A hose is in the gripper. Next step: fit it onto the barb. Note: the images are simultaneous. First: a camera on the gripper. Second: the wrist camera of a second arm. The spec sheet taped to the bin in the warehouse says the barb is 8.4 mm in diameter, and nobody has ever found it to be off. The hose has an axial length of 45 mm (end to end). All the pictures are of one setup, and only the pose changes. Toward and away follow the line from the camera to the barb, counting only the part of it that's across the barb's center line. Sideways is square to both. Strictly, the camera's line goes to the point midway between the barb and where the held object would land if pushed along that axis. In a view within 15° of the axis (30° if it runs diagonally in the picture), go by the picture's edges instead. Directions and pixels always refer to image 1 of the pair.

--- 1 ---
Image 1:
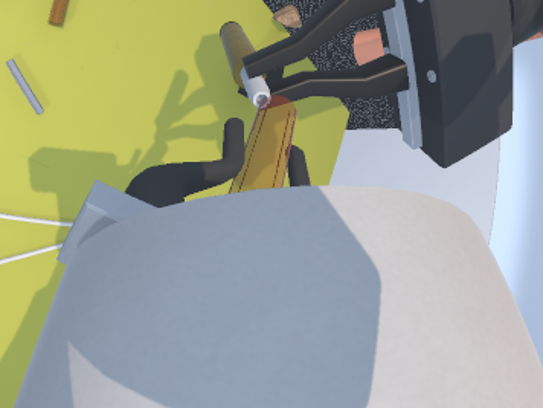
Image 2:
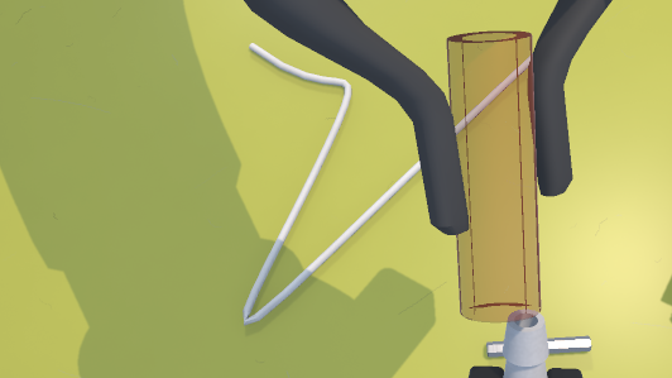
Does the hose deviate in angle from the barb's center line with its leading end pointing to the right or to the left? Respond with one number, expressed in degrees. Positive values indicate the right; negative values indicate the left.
+22
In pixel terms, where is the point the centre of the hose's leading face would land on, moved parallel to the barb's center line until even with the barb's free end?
(274, 106)

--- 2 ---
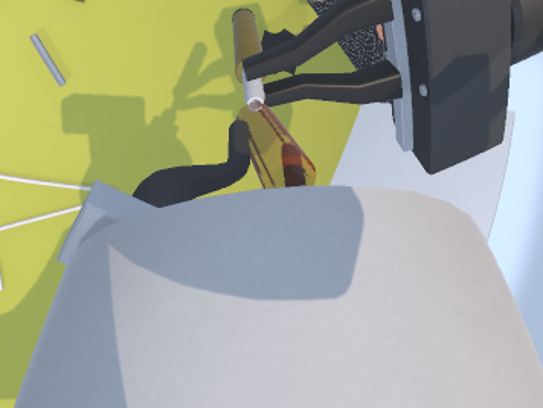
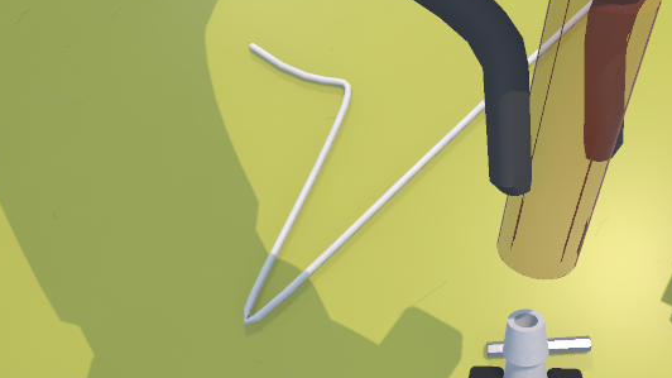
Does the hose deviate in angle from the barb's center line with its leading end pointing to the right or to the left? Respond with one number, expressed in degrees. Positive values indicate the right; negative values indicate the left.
-9
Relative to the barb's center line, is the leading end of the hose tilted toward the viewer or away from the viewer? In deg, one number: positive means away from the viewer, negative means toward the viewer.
+12
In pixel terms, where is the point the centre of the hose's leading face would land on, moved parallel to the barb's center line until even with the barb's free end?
(252, 101)

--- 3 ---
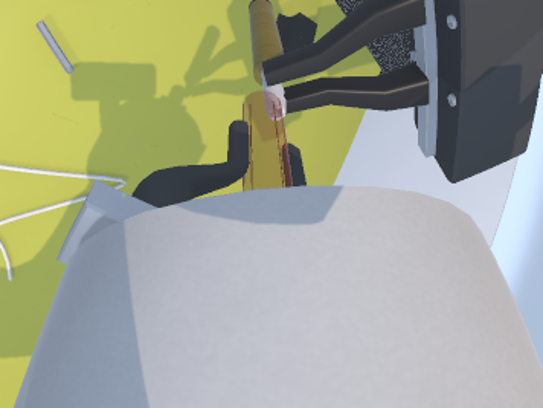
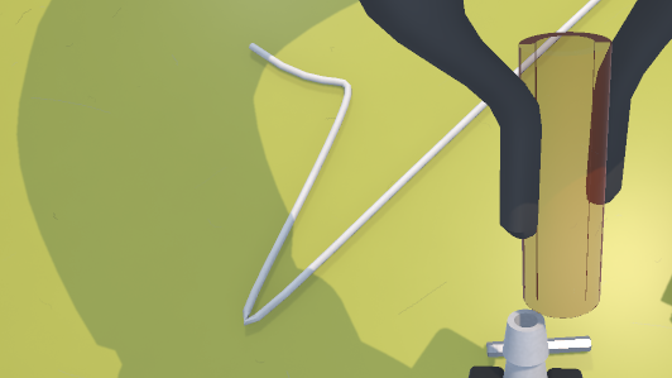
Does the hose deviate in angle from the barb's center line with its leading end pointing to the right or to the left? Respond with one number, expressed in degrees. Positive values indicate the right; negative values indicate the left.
0
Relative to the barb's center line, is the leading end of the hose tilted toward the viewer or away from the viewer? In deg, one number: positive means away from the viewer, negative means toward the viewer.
-1
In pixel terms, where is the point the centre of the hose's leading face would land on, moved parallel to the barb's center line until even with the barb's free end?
(261, 102)

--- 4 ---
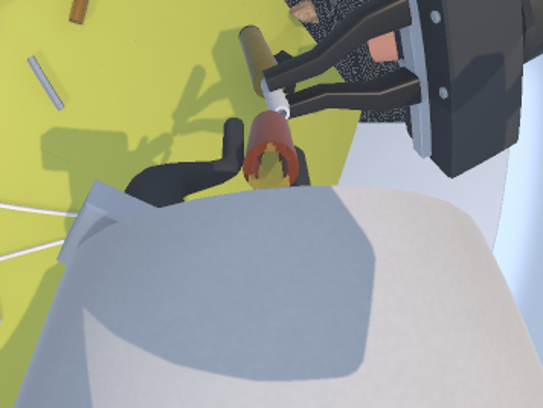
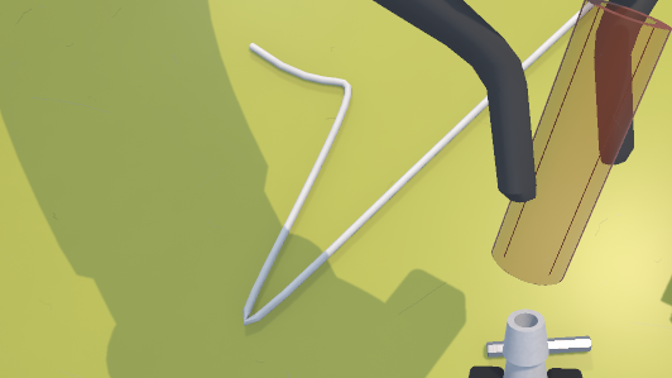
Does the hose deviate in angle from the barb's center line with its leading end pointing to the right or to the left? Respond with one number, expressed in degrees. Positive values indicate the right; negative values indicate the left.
+2
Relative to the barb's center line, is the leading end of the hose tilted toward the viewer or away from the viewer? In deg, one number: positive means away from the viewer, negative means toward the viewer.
+19
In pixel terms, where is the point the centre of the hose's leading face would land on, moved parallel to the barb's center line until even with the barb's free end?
(266, 118)

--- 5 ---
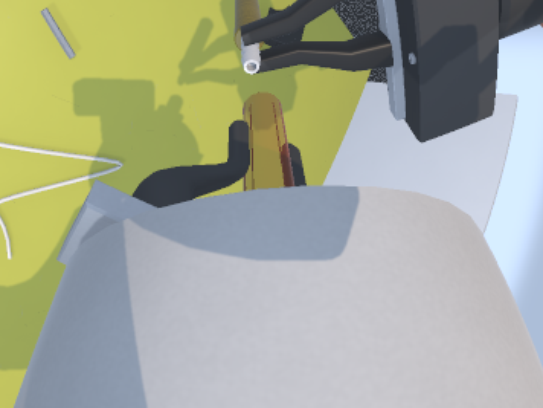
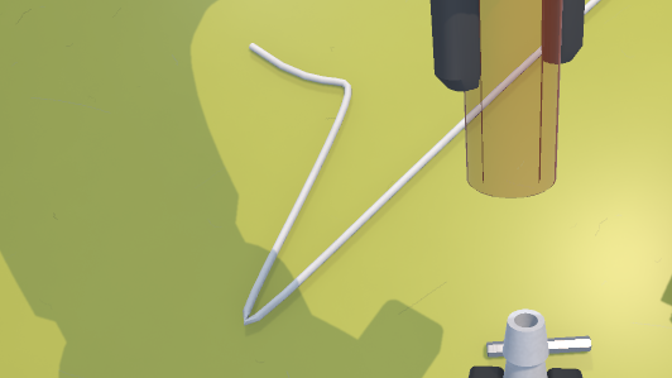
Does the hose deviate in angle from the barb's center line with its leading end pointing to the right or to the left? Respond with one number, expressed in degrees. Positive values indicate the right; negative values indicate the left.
0
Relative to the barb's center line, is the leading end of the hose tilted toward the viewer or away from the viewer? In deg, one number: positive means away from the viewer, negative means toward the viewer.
0
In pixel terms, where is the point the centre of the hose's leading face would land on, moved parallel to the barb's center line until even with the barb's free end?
(258, 70)

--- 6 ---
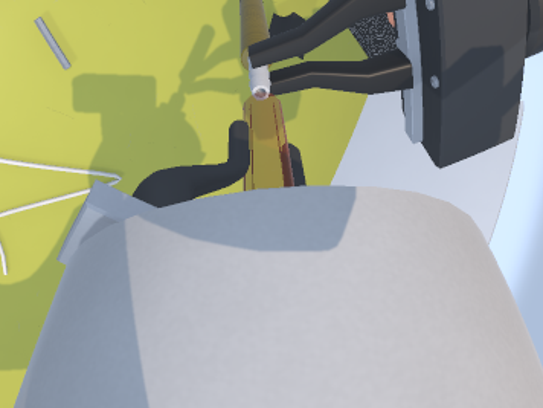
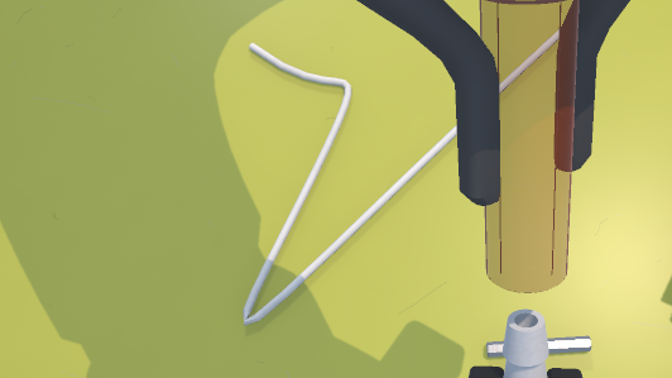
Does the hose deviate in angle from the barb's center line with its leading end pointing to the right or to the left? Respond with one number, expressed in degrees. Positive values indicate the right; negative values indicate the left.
0
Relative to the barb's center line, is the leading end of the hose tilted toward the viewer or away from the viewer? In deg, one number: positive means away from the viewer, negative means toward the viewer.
0
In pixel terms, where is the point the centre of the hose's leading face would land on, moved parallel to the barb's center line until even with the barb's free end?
(260, 93)
